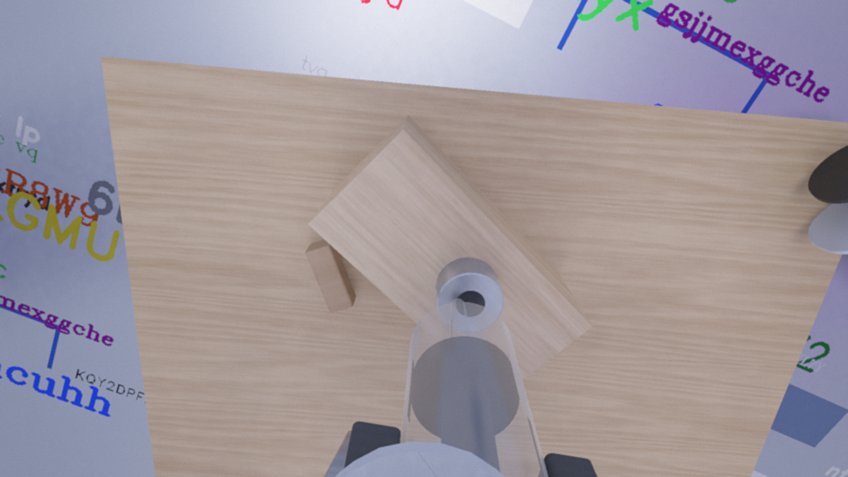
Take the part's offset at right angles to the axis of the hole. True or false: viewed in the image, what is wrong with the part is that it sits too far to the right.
False
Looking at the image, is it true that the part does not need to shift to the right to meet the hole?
No
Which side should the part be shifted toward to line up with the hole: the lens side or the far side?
the far side
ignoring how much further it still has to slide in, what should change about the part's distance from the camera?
make it farther
